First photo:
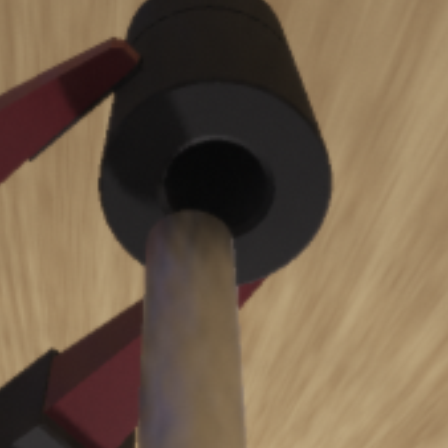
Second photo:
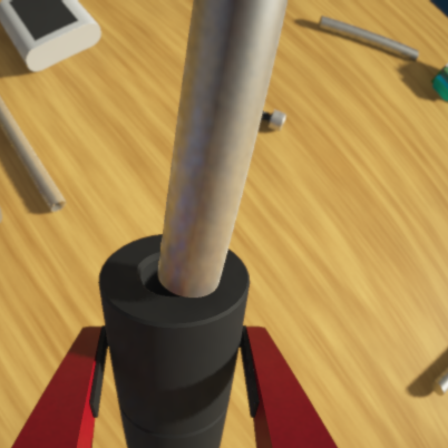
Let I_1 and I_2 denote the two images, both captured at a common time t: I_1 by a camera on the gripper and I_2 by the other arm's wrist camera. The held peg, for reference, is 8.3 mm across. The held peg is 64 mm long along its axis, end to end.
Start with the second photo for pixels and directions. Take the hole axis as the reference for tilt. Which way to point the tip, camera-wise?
Toward the camera.

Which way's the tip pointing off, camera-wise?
Away from the camera.

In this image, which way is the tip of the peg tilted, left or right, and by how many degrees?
Left, 7 degrees

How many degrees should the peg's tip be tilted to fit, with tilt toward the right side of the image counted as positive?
7°

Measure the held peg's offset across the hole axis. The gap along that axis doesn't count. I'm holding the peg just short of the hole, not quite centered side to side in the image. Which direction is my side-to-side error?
Rightward.

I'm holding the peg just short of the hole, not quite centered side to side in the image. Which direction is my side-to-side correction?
Leftward.

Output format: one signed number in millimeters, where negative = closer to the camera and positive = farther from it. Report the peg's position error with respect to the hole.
-5
